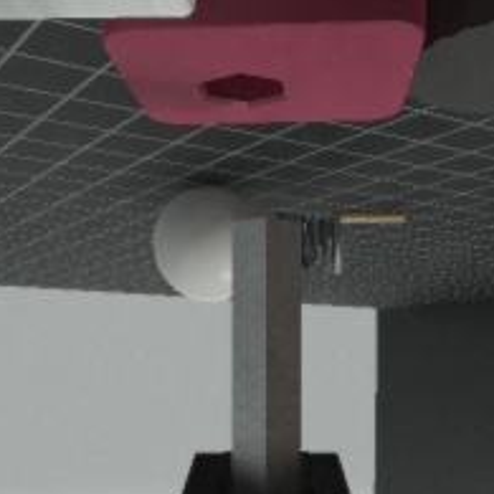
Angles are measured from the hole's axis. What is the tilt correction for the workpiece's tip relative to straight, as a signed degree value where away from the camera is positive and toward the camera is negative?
-2.9°
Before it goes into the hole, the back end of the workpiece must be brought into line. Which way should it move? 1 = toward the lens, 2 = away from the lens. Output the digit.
2
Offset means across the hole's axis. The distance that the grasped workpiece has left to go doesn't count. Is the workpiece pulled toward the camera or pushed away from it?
pushed
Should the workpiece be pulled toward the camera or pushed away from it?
pulled
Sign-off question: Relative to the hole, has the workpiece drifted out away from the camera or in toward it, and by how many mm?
Out away from the camera, 5 mm
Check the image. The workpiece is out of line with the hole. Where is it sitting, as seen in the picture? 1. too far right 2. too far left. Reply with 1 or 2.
1
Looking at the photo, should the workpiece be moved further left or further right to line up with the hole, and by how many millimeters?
Further left, 4 mm
